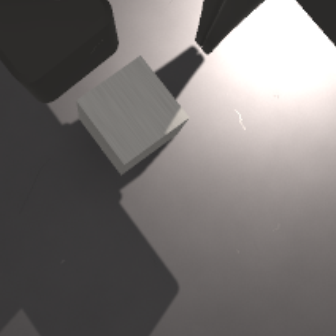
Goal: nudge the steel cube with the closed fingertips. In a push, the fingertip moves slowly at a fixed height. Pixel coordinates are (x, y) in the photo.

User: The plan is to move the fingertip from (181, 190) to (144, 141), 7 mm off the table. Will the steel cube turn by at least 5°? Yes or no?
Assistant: No
